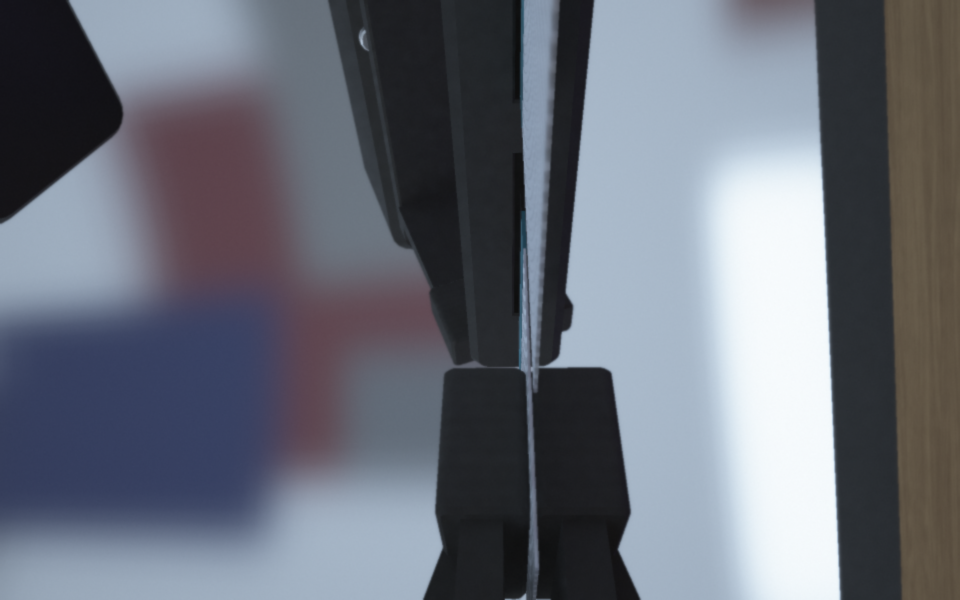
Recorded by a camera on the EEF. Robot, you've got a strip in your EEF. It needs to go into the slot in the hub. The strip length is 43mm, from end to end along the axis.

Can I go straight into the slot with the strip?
Yes. It's lined up and straight, so slide it straight in.
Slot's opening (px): (520, 245)
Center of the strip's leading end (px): (521, 274)
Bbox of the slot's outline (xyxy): [514, 154, 527, 314]
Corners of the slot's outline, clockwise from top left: (514, 154), (527, 154), (524, 314), (514, 314)
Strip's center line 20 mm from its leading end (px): (525, 403)
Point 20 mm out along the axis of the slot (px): (523, 362)
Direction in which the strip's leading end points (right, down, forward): [0.02, -0.76, 0.65]
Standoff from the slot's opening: 5.6 mm
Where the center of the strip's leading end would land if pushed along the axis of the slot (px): (520, 245)
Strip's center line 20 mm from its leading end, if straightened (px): (525, 403)
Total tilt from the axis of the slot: 0°
